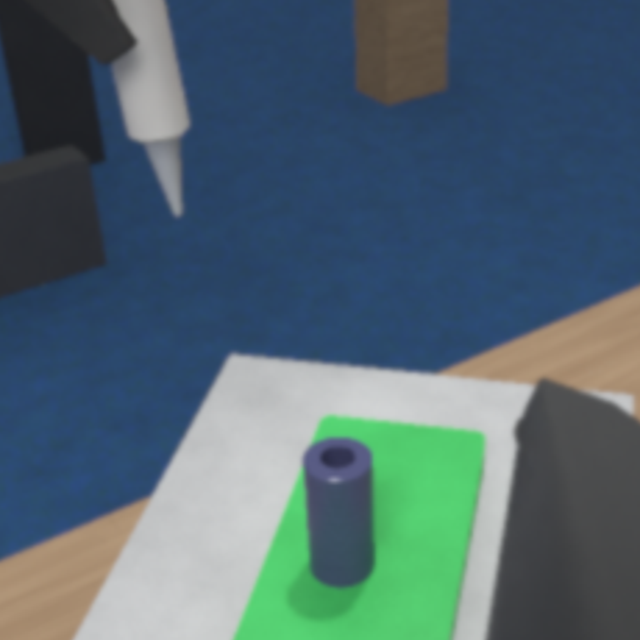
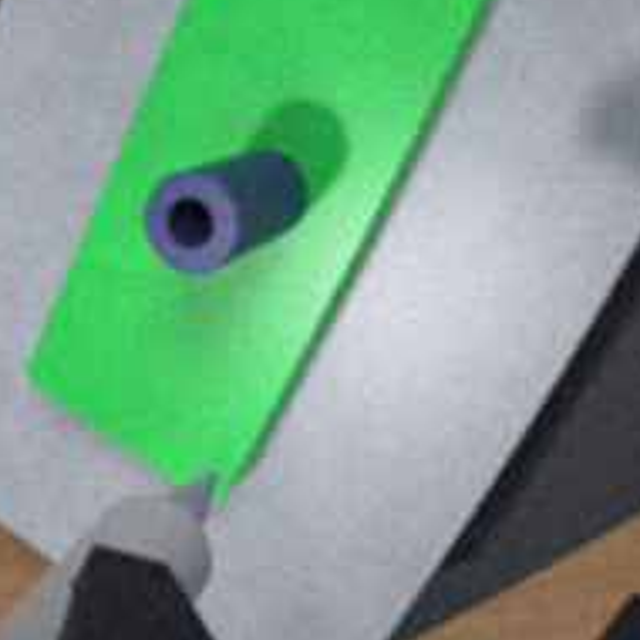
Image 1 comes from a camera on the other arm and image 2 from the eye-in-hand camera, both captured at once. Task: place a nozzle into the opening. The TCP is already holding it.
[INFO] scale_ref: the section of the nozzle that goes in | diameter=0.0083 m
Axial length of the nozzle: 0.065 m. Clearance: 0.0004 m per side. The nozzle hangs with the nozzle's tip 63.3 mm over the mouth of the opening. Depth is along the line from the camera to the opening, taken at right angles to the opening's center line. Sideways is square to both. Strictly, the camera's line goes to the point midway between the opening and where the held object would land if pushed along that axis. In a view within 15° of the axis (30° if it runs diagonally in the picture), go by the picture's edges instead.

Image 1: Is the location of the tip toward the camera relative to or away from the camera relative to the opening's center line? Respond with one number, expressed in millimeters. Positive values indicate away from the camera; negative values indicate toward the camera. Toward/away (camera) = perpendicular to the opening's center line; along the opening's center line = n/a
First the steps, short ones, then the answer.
Image 1: tip at (178, 213), opening at (337, 457)
Image 2: tip at (212, 475), opening at (190, 222)
Let g be the gap along the axis, d the offset away from image 1's camera, and s the offset to the right in image 1
s ≈ -32.6 mm
In image 1 it looks 56.4 mm out along the axis: 0.78 g + 0.62 d + 0.05 s = 56.4
In image 2 it looks 28.5 mm across the axis (down is positive): 0.86 d - 0.51 s = 28.5
Solving: g = 63.4 mm, d = 13.8 mm
Answer: 13.8

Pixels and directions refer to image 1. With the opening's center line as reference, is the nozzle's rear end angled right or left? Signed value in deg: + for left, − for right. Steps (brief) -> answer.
Tip at (178, 213)
30 mm back along its center line: (148, 82)
If it were straight, that would be at (161, 83)
The difference has a component of 13.0 px left
At about 4.83 px/mm, that's 13.0 / 4.83 = 2.7 mm
Its rear end leans asin(2.7 / 30) = 5° that way, so its tip points right
Answer: 5

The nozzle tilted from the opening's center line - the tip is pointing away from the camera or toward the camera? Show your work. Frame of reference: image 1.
If it were straight, the nozzle would be seen about 64° from end-on
It's seen about 67° from end-on
Its rear end leans 67 - 64 = 3° away from the camera, so its tip points toward the camera
Answer: toward
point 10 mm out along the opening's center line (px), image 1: (336, 425)
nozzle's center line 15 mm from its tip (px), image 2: (168, 531)
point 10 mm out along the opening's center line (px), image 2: (165, 232)
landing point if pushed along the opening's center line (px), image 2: (360, 343)
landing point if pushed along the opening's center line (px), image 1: (207, 435)

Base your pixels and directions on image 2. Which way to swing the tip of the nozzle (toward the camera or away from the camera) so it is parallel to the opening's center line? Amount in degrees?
toward, 2°

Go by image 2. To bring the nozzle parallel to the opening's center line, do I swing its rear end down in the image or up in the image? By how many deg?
up, 5°

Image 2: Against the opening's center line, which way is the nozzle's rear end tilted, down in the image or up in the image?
down
